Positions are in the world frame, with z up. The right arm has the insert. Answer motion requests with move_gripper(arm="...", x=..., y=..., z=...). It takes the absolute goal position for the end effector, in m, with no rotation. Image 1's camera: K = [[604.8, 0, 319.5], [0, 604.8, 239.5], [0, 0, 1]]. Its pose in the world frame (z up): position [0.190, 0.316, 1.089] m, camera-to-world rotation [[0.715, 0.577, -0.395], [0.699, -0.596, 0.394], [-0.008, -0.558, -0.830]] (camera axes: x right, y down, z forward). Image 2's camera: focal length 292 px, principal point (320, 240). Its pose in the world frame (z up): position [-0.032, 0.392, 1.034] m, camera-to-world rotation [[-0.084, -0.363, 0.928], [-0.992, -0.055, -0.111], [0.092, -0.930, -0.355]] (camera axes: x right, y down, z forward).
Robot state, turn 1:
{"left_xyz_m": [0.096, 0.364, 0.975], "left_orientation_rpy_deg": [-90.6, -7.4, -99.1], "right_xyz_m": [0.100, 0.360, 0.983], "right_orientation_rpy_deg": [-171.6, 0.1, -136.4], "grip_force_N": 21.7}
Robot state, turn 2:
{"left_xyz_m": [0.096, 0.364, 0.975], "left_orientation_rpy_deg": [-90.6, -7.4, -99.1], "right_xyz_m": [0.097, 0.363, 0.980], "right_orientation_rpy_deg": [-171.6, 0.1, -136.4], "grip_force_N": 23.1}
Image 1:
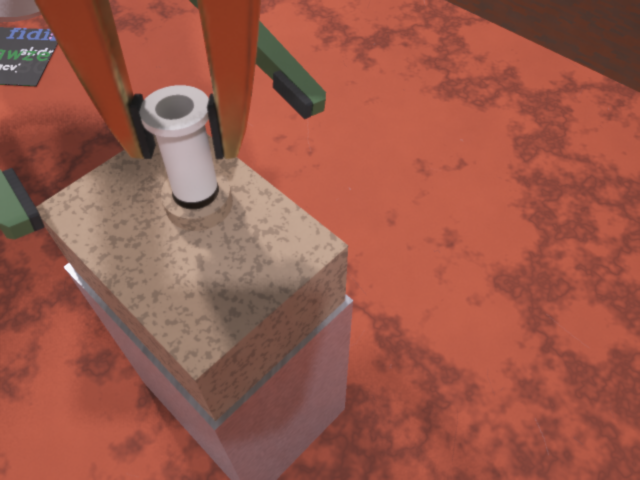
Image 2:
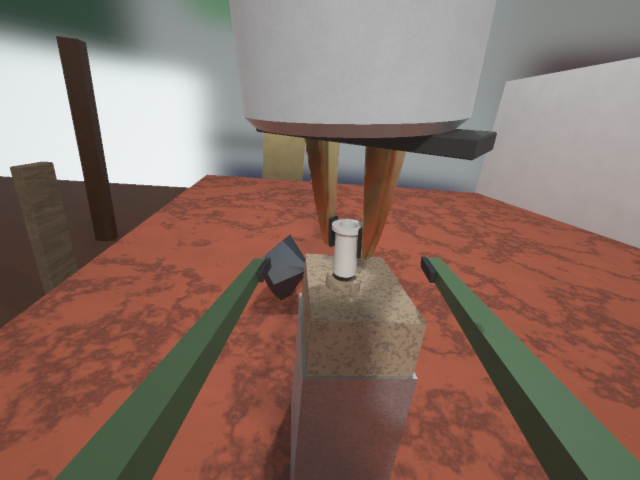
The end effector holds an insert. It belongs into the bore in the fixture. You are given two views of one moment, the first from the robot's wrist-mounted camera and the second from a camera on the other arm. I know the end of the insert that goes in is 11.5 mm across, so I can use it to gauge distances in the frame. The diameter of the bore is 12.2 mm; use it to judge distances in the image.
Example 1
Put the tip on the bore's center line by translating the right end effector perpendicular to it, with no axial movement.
move_gripper(arm="right", x=0.097, y=0.363, z=0.980)
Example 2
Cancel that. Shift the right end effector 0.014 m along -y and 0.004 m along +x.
move_gripper(arm="right", x=0.101, y=0.349, z=0.980)
